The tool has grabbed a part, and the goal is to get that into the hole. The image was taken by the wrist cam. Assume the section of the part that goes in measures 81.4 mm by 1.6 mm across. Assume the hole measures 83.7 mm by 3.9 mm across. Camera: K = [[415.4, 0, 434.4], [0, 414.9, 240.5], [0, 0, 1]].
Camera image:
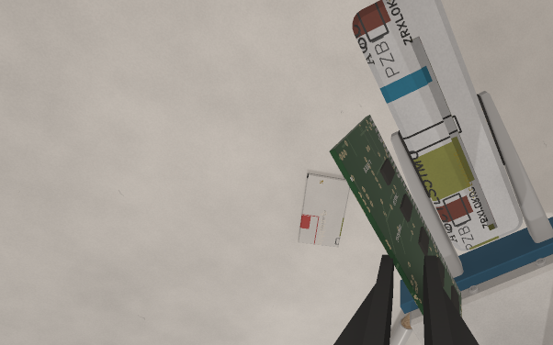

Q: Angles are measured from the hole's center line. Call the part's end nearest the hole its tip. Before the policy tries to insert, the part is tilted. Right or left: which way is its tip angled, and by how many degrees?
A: Right, 5.2 degrees

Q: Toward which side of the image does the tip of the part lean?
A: Right

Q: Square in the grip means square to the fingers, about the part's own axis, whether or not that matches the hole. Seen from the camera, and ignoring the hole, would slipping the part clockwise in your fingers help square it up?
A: Yes

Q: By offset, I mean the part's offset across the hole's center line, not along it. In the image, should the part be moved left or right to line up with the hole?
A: Right

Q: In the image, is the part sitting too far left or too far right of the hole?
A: Left

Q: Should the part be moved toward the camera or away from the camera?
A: toward the camera
